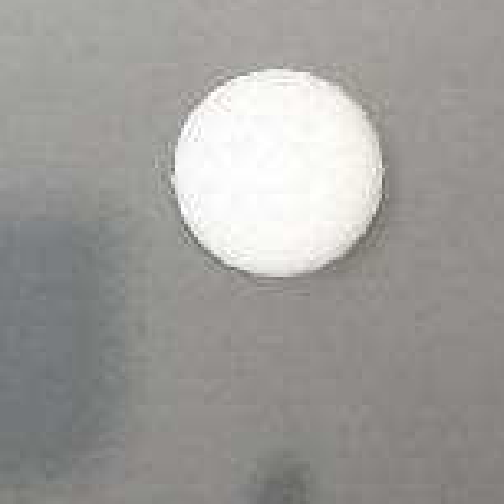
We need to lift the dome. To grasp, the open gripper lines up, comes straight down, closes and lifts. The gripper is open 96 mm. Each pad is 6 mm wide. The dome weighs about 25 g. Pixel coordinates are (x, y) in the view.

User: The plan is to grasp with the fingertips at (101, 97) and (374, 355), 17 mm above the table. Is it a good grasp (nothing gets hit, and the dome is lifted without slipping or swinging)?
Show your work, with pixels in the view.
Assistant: Way in: clear.
The fingers overlap it by 8 mm from their tips.
They meet a corner or a slope.
That's too steep for friction to hold.
Answer: No
